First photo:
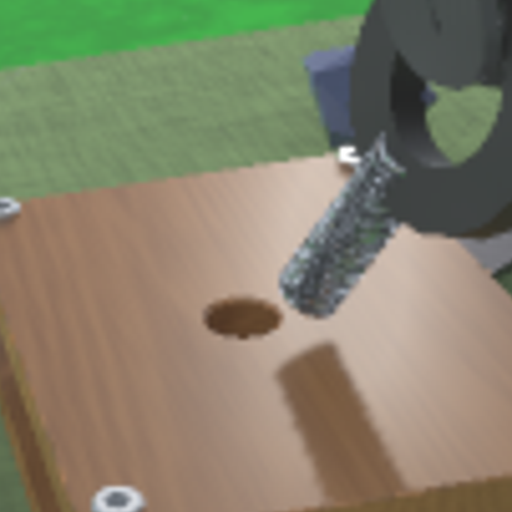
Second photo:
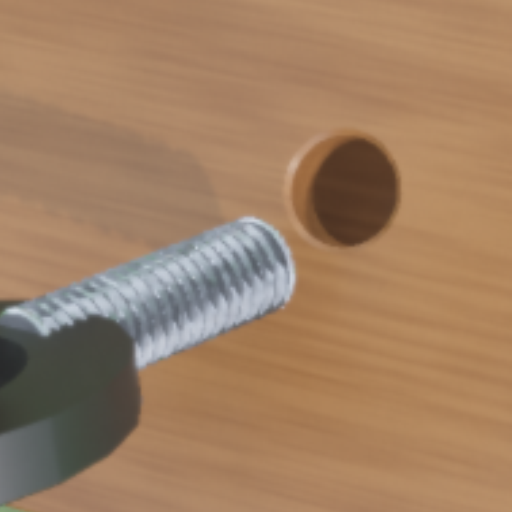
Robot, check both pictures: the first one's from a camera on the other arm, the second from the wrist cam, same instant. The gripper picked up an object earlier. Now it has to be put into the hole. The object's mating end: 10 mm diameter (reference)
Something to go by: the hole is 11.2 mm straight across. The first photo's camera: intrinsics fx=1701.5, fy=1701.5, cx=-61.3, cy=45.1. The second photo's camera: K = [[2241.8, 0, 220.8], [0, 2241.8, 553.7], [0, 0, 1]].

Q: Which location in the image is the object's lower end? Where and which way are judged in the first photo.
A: (305, 294)
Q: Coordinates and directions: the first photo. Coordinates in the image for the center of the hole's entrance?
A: (242, 317)
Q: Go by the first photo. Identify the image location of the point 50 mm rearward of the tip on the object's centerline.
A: (484, 55)
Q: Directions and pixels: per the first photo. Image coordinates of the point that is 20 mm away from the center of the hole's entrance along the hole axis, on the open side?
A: (238, 199)
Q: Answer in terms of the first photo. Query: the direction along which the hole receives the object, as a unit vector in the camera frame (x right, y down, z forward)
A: [0.09, 0.93, 0.36]
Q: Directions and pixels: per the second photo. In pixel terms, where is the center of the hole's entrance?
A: (341, 191)
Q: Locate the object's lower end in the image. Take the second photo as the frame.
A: (262, 263)
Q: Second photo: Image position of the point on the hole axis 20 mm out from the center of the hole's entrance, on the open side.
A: (274, 182)
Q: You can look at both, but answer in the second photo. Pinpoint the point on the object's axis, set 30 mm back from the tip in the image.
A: (31, 357)
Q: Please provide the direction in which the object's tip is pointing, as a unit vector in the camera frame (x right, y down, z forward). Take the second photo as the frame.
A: [0.71, -0.36, 0.60]
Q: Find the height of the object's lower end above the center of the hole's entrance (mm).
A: 5 mm
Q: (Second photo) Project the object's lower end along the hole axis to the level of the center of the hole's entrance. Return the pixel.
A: (279, 264)
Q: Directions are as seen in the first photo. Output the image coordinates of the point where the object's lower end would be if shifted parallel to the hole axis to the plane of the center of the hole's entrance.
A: (306, 324)
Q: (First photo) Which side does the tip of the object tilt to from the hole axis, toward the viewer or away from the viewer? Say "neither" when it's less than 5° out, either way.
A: away
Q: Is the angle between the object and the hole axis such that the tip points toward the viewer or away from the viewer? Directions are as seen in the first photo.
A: away
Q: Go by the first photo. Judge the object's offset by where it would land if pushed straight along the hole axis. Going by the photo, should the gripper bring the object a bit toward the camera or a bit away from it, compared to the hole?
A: A bit away from the camera, 2 mm.
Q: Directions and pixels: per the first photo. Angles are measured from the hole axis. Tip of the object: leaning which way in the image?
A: Left
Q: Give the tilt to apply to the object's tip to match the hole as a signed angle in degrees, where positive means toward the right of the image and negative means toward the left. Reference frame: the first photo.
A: +28°
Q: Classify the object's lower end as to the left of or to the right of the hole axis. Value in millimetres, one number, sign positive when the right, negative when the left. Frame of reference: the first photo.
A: +10
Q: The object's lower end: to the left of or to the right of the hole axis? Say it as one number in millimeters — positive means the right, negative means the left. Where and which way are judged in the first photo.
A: +10
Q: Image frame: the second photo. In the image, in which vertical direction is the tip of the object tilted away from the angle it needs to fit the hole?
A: Up
